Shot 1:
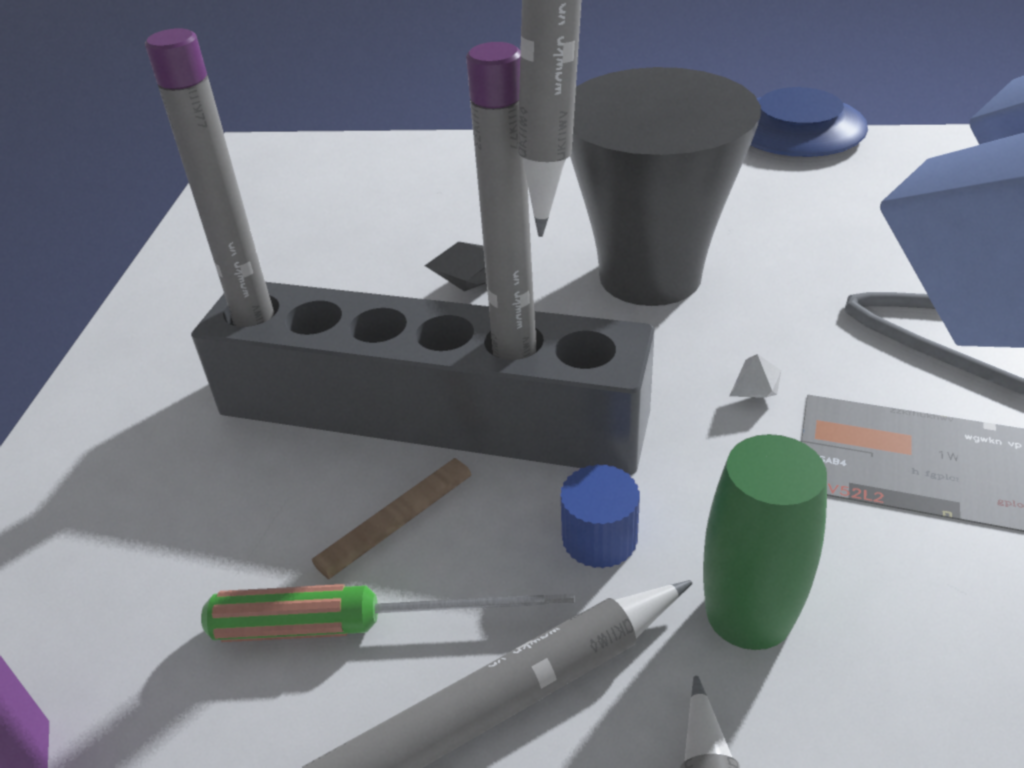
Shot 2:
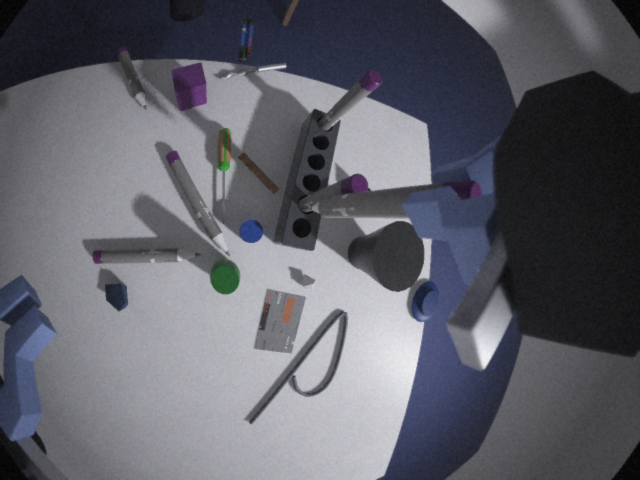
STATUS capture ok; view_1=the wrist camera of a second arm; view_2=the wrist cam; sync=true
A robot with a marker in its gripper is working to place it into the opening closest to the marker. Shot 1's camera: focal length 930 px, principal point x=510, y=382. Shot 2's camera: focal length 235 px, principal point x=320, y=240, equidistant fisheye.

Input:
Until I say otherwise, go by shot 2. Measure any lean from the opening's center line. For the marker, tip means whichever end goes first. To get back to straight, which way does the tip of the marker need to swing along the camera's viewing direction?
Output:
Away from the camera

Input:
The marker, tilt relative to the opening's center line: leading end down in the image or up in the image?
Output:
Up

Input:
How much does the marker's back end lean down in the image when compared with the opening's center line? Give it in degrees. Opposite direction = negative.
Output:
6

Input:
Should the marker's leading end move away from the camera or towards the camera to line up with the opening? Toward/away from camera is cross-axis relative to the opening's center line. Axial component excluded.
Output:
Away

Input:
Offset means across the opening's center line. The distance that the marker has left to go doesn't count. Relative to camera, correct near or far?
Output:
Far
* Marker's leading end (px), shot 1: x=540, y=235
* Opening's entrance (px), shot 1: x=585, y=349
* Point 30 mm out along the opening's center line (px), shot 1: x=585, y=283
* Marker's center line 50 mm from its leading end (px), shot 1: x=547, y=81
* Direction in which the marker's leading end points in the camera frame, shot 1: [-0.02, 0.82, 0.58]
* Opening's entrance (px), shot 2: x=301, y=227
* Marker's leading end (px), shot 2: x=310, y=208
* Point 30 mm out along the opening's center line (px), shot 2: x=311, y=226
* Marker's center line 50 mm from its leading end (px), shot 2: x=342, y=206
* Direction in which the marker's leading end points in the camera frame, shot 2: [-0.49, -0.08, 0.87]
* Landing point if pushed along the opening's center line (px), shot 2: x=292, y=214
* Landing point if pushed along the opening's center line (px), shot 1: x=546, y=368

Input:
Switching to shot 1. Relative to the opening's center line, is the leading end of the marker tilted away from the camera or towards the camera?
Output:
Towards

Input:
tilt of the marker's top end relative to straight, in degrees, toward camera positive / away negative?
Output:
-6°
